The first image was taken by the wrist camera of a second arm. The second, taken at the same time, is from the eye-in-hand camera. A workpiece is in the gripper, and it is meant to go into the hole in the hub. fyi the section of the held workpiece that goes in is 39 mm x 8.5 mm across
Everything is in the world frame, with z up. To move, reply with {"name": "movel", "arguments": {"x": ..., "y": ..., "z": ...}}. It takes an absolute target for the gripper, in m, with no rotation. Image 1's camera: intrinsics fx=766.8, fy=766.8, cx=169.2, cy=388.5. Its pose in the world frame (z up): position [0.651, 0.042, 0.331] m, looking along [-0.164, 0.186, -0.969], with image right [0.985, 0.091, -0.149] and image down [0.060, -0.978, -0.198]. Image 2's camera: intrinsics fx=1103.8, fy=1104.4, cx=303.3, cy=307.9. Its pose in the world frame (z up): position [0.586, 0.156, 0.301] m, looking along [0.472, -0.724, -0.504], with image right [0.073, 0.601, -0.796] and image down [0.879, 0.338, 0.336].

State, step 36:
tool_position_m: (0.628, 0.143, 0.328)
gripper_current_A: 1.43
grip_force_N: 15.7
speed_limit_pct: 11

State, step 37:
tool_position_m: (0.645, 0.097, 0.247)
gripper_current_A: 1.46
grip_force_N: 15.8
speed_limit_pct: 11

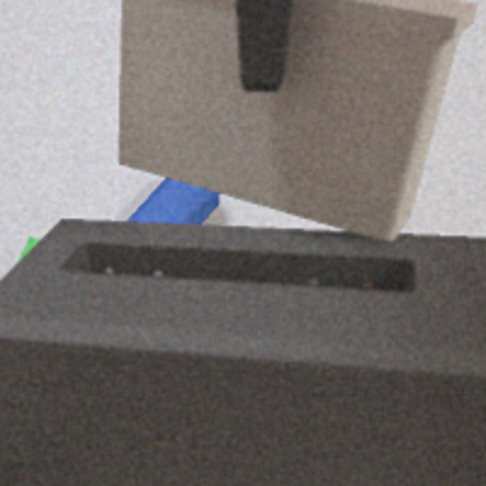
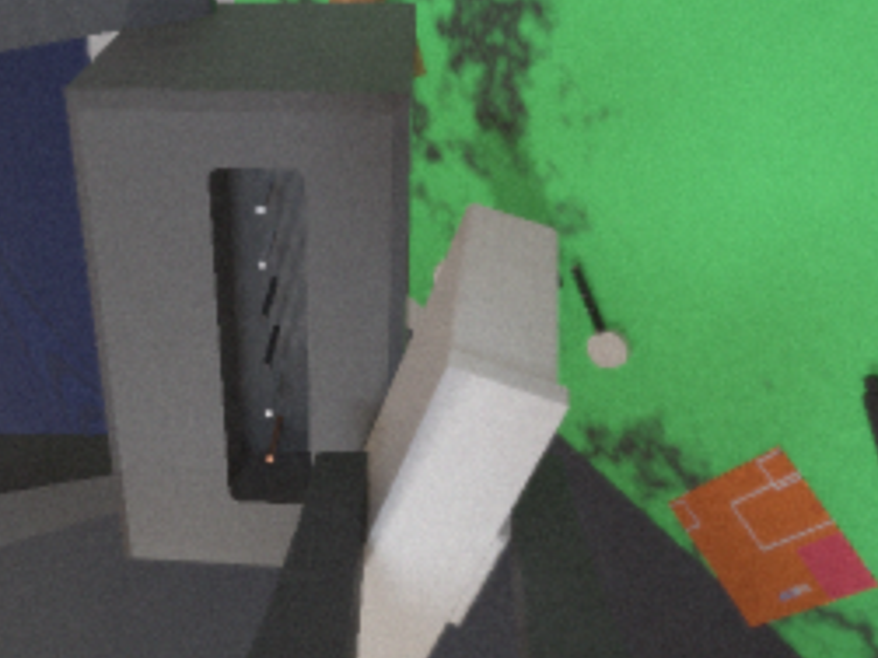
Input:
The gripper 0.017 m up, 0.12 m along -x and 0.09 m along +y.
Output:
{"name": "movel", "arguments": {"x": 0.525, "y": 0.187, "z": 0.264}}
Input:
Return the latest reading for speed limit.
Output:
11%
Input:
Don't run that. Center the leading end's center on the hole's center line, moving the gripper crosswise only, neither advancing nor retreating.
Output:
{"name": "movel", "arguments": {"x": 0.644, "y": 0.085, "z": 0.260}}
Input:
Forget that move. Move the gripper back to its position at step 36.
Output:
{"name": "movel", "arguments": {"x": 0.628, "y": 0.143, "z": 0.328}}
